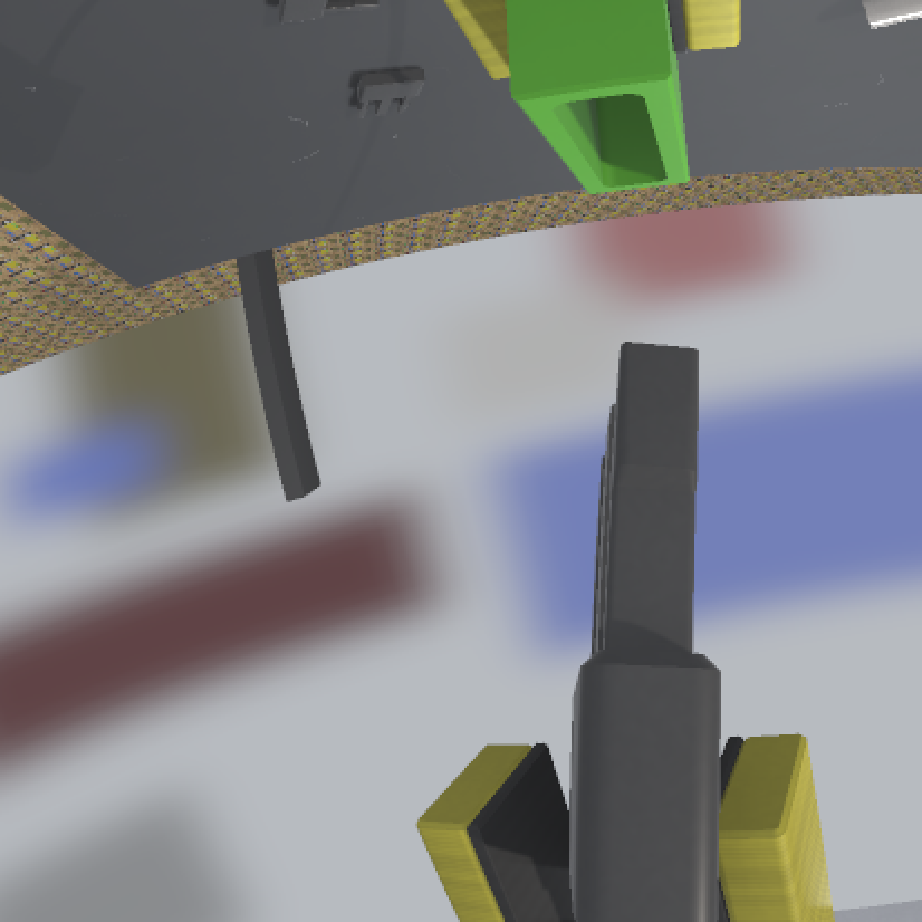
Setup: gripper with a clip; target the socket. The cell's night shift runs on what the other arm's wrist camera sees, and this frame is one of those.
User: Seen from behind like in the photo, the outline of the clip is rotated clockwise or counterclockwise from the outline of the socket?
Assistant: clockwise
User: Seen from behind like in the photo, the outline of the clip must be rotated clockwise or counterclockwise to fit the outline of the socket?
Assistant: counterclockwise
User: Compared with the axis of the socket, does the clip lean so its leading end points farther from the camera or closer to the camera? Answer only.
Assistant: Farther
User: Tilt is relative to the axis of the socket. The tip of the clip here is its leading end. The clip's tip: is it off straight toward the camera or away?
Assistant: Away, by 28.3°.
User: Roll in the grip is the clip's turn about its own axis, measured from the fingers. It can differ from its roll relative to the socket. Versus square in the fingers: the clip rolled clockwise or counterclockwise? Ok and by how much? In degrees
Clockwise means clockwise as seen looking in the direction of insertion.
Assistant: Clockwise, 27.9°
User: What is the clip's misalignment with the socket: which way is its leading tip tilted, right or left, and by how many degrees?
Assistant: Right, 8.0 degrees
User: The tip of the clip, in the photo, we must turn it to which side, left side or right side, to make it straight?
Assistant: left
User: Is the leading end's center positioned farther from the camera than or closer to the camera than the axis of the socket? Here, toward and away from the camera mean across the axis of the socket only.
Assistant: Closer
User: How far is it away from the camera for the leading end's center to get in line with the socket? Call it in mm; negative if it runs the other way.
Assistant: 4.6
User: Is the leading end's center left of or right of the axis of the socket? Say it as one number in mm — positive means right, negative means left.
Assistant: -0.4
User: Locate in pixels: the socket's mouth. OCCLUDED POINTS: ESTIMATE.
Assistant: (619, 149)
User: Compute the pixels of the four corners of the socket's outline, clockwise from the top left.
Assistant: (548, 105), (642, 91), (668, 180), (604, 188)
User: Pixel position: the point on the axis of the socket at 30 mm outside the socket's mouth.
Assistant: (651, 464)
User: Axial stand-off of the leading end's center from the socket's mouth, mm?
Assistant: 25.2 mm
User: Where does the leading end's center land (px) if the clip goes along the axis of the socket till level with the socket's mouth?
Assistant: (614, 135)
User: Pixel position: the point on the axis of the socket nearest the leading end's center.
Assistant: (645, 413)
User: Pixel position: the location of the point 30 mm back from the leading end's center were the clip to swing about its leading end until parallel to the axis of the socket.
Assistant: (677, 731)
